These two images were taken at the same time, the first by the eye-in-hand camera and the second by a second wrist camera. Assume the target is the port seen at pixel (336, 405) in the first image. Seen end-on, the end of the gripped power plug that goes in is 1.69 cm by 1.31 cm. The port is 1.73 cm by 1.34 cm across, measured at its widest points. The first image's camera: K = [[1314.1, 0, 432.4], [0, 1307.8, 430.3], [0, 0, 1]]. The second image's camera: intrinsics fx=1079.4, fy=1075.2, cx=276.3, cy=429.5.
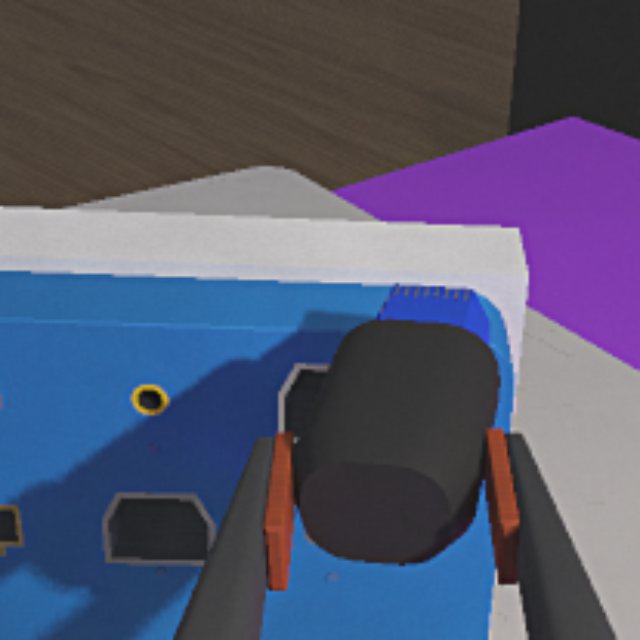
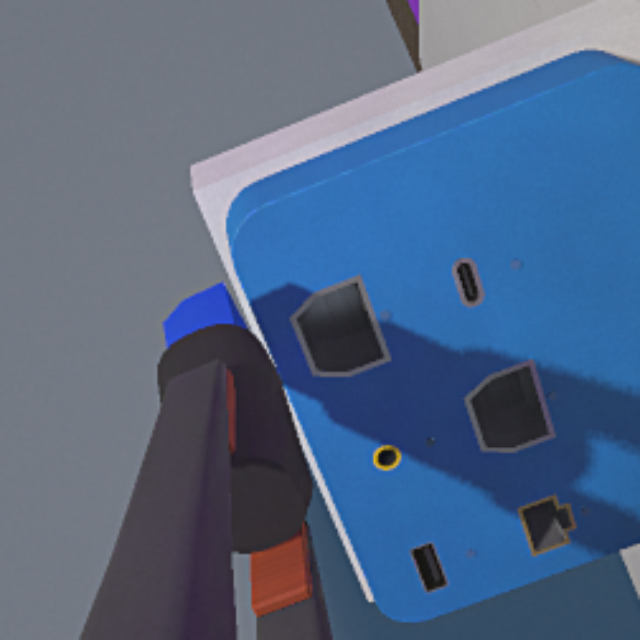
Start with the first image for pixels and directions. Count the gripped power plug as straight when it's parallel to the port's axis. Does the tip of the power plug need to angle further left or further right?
Further left

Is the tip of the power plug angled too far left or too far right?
Too far right

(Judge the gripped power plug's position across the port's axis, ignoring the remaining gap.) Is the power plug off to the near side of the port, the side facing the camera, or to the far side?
near

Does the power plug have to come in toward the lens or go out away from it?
out

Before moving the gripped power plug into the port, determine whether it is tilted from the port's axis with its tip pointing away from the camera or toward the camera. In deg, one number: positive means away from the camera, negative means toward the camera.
0
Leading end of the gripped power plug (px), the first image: [434, 324]
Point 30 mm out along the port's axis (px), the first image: [331, 512]
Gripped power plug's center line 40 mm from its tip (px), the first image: [388, 473]
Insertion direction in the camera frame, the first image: [-0.03, -0.54, 0.84]
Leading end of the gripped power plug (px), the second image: [209, 332]
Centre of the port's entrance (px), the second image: [338, 332]
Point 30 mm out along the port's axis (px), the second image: [364, 399]
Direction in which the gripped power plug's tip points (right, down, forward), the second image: [-0.17, -0.60, 0.79]
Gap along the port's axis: 11.2 mm
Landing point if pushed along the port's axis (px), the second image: [207, 309]
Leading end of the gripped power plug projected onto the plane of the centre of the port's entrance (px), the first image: [431, 291]

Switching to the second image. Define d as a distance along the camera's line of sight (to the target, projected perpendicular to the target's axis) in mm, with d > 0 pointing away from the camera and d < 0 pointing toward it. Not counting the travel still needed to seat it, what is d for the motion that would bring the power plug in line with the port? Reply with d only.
11.4

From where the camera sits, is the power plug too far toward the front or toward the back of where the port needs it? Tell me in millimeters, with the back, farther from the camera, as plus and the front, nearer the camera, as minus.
-11.4 mm
